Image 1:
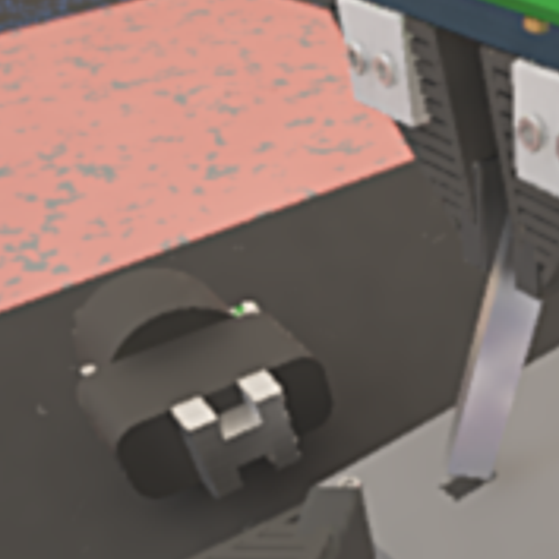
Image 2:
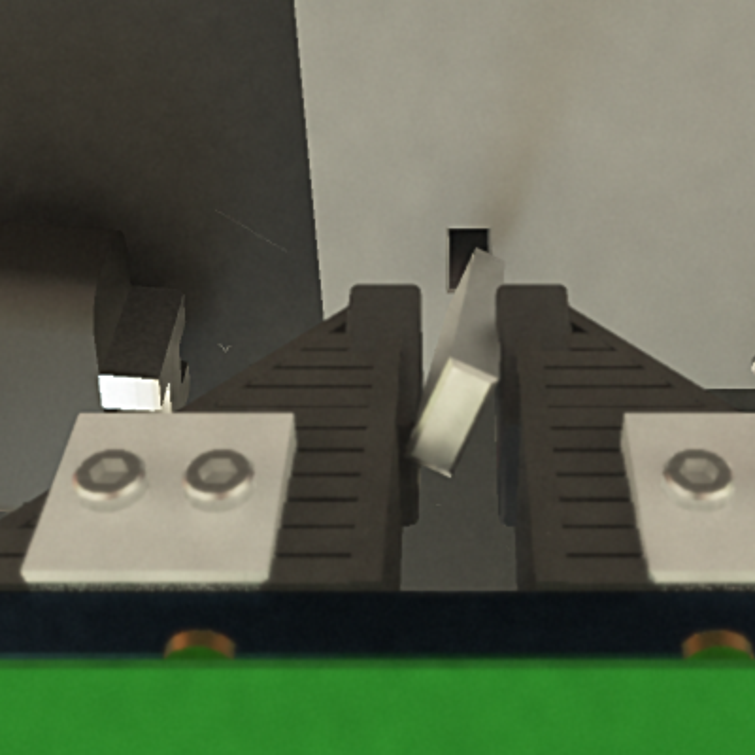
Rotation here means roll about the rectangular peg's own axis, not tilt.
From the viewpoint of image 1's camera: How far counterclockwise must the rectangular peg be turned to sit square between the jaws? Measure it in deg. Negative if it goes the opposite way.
24
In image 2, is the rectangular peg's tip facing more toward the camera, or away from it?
Away
